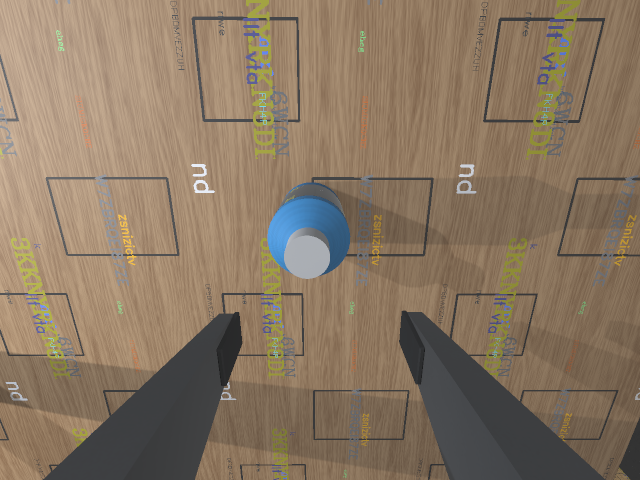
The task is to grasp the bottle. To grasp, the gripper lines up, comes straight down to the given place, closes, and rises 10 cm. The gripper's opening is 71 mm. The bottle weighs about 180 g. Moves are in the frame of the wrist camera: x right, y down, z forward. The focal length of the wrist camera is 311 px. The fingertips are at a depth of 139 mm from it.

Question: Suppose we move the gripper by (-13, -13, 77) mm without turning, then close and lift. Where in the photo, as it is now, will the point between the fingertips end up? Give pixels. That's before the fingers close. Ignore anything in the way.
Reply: (301, 276)

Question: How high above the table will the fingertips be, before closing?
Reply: 96 mm

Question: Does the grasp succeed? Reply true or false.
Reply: false
